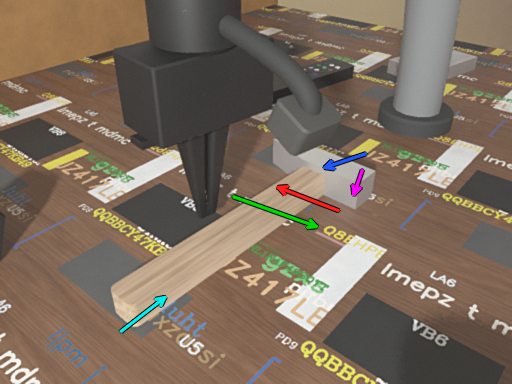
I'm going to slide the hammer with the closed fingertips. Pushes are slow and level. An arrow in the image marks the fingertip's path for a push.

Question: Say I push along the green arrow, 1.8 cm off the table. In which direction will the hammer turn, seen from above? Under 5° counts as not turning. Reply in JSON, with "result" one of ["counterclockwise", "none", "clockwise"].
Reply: {"result": "counterclockwise"}
